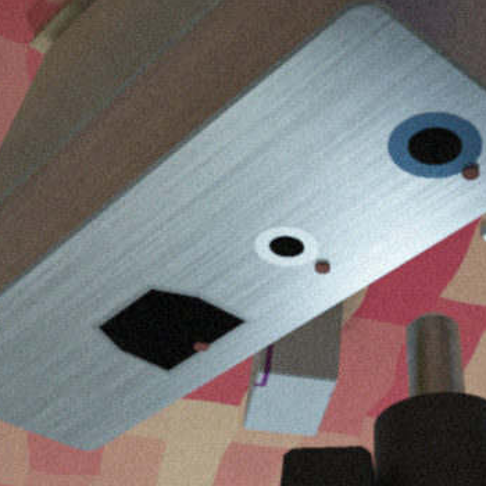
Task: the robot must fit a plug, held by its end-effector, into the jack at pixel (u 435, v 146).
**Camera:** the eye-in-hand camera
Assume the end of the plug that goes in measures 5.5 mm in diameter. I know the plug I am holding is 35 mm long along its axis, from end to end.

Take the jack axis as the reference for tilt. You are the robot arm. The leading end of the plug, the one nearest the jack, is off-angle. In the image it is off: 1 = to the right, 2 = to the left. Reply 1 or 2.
2
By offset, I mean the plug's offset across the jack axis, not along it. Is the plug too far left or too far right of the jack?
left
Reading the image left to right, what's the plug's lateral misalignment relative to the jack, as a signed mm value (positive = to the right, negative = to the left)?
-1 mm
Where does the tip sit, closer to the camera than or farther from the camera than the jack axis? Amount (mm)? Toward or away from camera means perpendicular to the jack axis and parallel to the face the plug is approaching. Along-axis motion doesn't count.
Farther, 10 mm
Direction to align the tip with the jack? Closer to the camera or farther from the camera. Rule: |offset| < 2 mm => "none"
Closer
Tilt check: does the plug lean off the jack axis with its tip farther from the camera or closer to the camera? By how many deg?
0 deg
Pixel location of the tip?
(432, 323)
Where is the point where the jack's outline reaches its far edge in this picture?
(435, 165)
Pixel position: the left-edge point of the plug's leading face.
(413, 324)
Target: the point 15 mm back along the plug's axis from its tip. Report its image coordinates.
(442, 467)
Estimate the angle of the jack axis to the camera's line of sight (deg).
46 deg
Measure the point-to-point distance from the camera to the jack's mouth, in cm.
9.7 cm
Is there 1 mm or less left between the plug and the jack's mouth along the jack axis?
No
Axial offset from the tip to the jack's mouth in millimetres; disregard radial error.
16 mm
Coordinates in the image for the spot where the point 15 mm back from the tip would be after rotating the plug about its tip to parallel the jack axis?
(435, 468)
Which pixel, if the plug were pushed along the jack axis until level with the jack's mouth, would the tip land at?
(429, 203)
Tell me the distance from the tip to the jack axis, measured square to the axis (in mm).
10 mm
